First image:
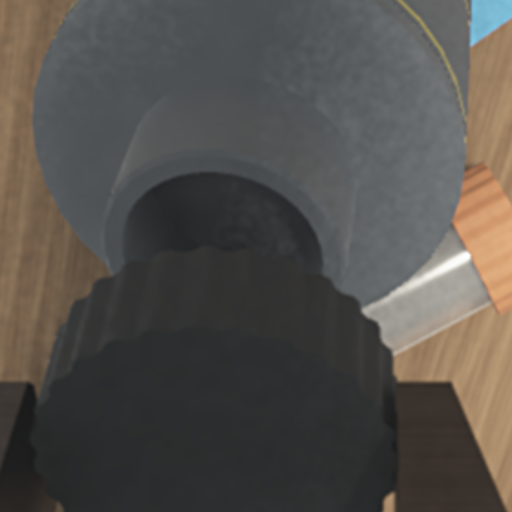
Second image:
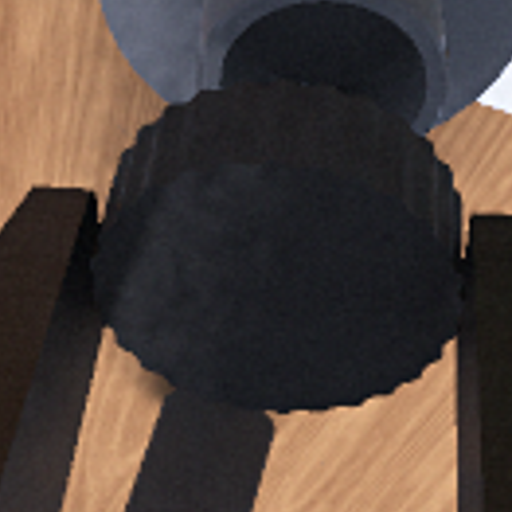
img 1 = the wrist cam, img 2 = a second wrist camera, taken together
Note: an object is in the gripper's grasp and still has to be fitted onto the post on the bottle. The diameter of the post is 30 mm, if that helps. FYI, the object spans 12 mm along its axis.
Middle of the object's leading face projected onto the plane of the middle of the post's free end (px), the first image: (255, 258)
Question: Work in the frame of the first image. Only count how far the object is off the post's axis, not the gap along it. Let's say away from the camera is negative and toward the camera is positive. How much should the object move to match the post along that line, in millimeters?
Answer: -1 mm
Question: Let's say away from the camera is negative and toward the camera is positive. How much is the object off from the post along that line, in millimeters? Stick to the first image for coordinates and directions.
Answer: +1 mm
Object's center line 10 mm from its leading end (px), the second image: (280, 287)
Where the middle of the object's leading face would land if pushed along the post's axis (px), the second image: (289, 87)
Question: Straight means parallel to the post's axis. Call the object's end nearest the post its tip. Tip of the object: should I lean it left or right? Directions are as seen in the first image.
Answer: Right.
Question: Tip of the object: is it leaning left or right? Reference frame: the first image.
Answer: Left.
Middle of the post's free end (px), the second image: (324, 87)
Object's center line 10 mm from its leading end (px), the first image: (217, 451)
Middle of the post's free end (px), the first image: (222, 257)
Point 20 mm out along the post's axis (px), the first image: (192, 369)
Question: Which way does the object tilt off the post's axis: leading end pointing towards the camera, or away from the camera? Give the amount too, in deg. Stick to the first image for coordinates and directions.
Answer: Away, 1°
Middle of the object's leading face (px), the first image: (226, 383)
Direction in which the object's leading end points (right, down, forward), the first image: [0.00, -0.69, 0.72]
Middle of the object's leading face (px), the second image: (288, 217)
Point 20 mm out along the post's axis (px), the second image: (326, 203)
